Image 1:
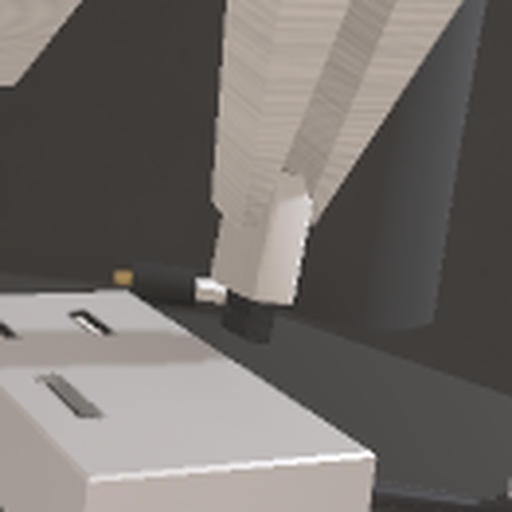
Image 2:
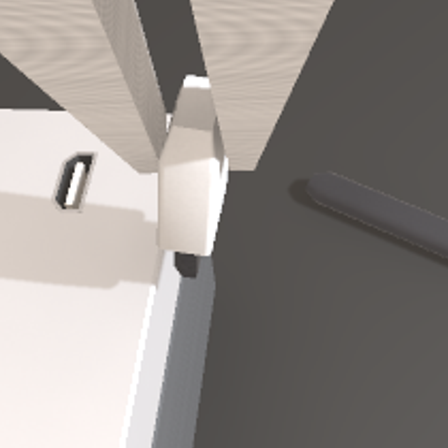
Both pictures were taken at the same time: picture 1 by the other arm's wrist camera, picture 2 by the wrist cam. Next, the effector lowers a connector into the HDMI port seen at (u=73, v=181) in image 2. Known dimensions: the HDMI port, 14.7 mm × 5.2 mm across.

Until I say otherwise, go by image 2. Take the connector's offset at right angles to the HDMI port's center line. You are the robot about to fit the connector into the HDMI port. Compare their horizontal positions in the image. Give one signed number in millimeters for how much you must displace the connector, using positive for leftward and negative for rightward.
+18.7 mm
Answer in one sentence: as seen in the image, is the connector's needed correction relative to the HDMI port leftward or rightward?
Its needed correction is leftward.
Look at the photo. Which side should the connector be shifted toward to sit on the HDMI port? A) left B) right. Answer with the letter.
A
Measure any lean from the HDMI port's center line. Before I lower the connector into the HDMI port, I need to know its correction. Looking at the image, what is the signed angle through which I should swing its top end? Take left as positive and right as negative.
8°
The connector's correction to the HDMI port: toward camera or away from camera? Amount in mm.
Away from camera, 25.7 mm.
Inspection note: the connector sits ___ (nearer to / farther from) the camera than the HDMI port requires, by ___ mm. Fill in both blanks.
Nearer to, 25.7 mm
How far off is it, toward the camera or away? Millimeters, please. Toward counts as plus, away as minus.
+25.7 mm
